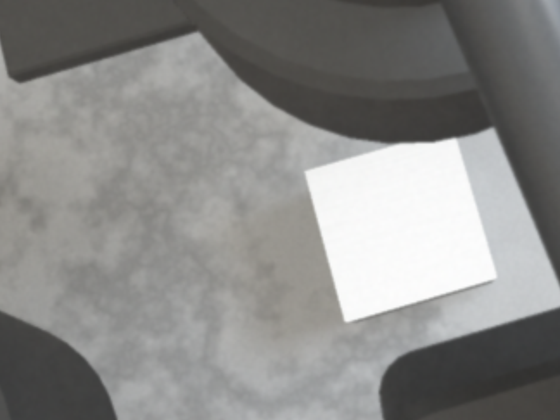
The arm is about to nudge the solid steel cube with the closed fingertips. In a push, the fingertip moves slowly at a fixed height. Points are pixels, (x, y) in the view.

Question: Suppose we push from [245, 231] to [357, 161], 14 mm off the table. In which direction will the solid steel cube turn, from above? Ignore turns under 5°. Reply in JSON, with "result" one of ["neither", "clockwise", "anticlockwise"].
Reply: {"result": "clockwise"}
